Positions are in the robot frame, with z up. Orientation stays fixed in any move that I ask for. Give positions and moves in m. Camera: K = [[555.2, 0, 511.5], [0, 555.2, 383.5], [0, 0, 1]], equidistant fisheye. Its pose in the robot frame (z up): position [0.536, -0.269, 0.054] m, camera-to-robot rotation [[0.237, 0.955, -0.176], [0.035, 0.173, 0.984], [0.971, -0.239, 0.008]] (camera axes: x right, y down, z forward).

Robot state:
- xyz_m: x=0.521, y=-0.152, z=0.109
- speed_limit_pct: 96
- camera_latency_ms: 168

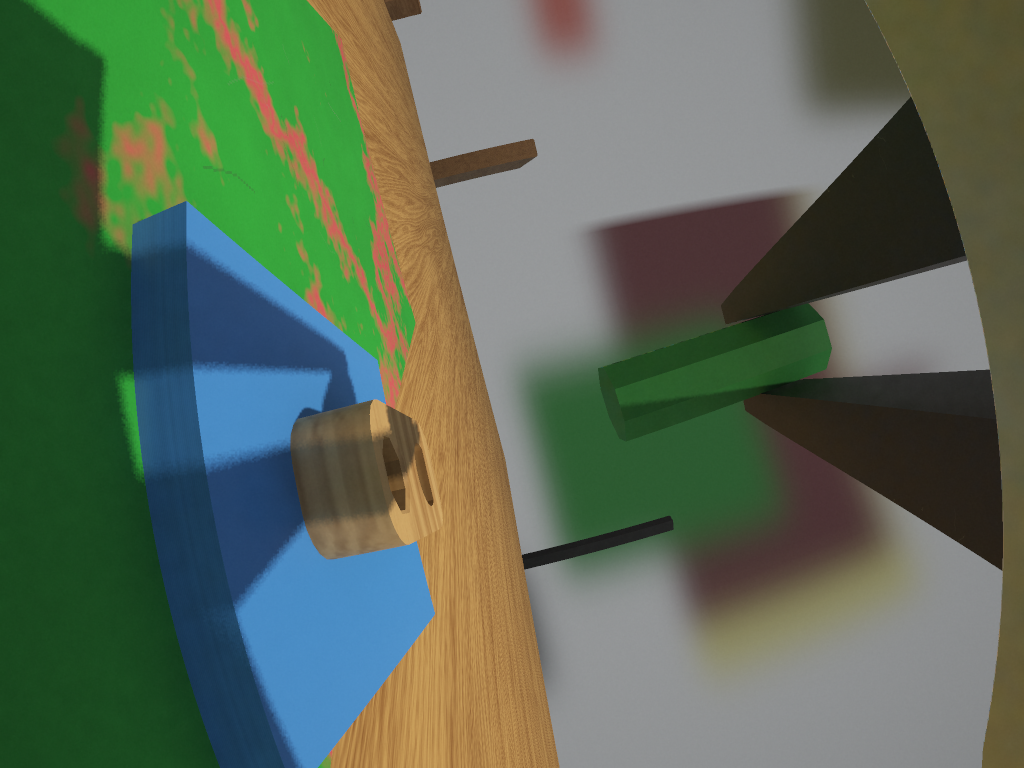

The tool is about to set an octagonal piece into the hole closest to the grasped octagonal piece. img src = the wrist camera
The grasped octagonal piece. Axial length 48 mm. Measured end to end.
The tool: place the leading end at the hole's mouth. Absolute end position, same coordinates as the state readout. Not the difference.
x=0.524, y=-0.149, z=0.064
